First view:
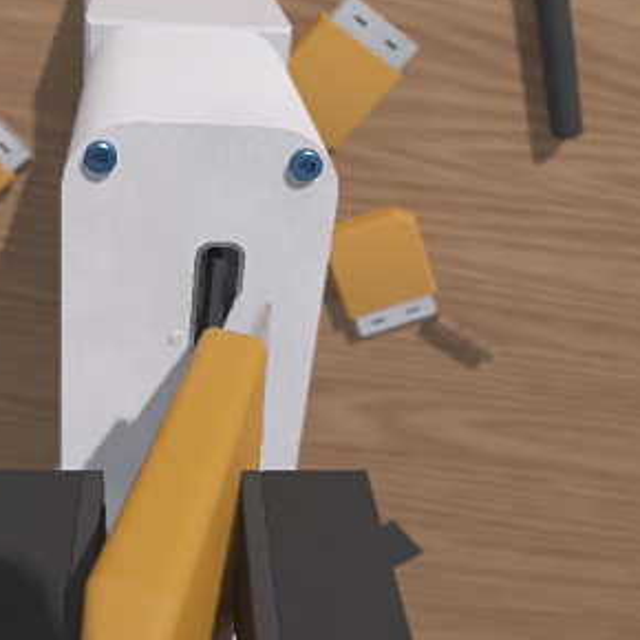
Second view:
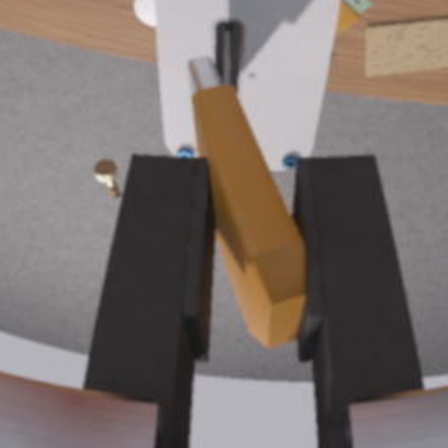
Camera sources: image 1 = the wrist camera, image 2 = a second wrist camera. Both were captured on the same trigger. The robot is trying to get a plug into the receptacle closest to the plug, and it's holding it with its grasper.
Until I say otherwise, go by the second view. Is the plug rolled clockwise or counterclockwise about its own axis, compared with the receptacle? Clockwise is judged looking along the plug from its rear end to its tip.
Counterclockwise

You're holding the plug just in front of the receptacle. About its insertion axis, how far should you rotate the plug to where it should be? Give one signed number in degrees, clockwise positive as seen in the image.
+3°
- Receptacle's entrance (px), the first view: (212, 337)
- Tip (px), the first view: (248, 390)
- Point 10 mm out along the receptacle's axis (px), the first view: (218, 381)
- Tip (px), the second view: (203, 110)
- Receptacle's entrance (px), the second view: (226, 76)
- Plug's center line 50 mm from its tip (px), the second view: (280, 312)
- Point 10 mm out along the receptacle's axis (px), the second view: (223, 106)
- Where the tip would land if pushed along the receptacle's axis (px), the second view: (208, 75)
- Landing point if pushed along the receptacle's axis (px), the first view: (240, 337)

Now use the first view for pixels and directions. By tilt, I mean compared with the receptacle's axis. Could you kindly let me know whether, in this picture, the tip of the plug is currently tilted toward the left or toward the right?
The tip is tilted toward the right.

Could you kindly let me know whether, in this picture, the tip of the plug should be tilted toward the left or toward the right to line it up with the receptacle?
The tip should be tilted toward the left.

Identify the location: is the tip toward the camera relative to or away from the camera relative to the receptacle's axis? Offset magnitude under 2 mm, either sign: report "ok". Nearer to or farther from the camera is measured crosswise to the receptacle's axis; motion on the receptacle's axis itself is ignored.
ok

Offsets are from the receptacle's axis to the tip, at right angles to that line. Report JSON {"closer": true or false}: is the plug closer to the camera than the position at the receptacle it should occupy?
{"closer": false}
